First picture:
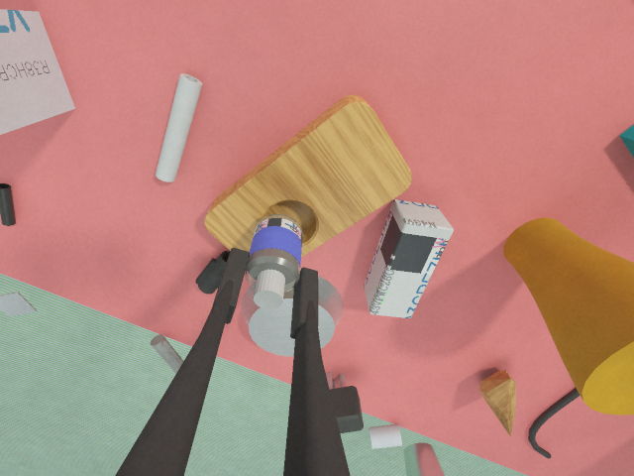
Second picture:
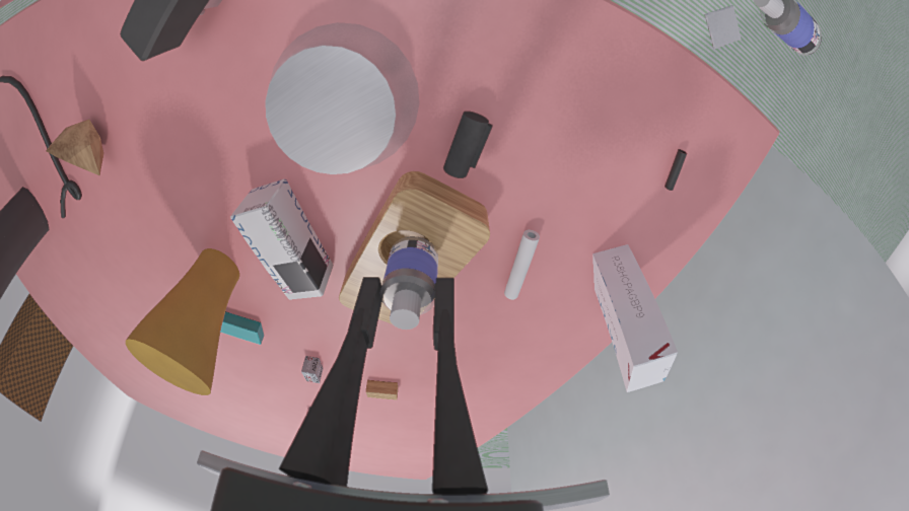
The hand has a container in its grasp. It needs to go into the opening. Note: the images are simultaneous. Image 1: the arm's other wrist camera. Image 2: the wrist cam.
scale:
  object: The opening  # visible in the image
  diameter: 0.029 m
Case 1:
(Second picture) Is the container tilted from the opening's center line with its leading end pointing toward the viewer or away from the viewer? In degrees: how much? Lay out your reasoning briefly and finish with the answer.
If it were straight, the container would be seen about 44° from end-on
It's seen about 37° from end-on
Its rear end leans 44 - 37 = 7° toward the viewer, so its leading end points away from the viewer
Answer: Away, 7 deg

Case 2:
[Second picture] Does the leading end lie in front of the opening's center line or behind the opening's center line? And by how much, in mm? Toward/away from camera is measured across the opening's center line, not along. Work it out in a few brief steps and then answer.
The second picture: leading end at (414, 254), opening at (406, 252)
The first picture: leading end at (279, 231), opening at (290, 225)
Let g be the gap along the axis, d the offset away from the second picture's camera, and s the offset to the right in the second picture
s ≈ 4.5 mm
In the second picture it looks 0.3 mm out along the axis: 0.69 g + 0.72 d - 0.01 s = 0.3
In the first picture it looks 3.4 mm out along the axis: 0.52 g - 0.77 d - 0.37 s = 3.4
Solving: g = 4.3 mm, d = -3.7 mm
Answer: In front, 3.7 mm
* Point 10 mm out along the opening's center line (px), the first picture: (289, 235)
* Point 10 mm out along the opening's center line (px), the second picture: (404, 265)
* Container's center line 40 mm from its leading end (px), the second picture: (405, 308)
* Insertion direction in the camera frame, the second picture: [0.00, -0.69, 0.73]
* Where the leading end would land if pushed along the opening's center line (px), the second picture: (415, 248)
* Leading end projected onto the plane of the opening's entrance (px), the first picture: (279, 226)

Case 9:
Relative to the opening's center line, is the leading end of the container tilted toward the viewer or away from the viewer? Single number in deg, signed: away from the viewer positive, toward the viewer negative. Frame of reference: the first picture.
-7
